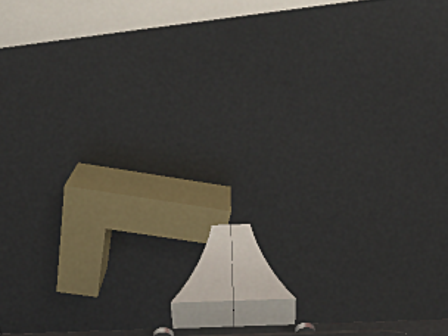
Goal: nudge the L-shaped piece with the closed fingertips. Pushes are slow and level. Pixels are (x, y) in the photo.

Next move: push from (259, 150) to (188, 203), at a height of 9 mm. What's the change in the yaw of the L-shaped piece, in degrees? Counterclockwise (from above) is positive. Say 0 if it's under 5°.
-17

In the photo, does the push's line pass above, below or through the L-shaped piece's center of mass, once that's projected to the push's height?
Below it

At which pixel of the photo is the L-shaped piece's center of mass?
(126, 219)

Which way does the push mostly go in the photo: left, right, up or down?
left
